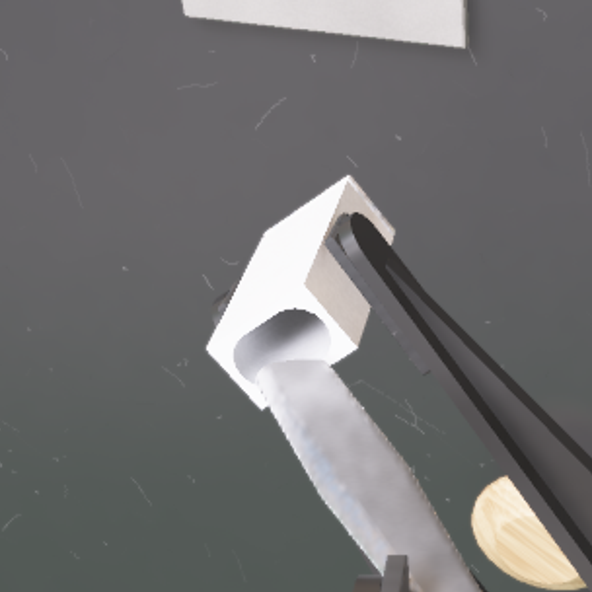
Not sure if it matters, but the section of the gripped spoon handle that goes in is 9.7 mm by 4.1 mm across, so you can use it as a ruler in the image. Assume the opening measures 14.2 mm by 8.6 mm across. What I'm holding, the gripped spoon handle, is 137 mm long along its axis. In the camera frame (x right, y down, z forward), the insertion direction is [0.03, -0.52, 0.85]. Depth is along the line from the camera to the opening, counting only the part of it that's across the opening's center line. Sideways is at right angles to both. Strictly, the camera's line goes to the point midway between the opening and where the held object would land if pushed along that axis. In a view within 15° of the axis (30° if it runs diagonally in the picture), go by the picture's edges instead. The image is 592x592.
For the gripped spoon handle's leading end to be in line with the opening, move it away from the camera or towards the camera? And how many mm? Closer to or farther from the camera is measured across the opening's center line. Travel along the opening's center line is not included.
Towards, 1.4 mm
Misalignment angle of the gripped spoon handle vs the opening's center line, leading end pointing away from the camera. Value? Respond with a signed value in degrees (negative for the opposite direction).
21
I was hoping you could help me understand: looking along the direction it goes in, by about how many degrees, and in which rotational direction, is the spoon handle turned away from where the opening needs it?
35° clockwise
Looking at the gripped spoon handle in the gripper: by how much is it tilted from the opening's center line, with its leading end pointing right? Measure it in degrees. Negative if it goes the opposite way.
-13
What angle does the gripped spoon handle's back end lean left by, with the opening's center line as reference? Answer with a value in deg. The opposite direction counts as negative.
-13
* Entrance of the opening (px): (281, 348)
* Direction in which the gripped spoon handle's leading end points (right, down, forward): [-0.34, -0.29, 0.90]
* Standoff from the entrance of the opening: 2.0 mm
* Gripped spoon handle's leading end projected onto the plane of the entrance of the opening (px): (292, 362)
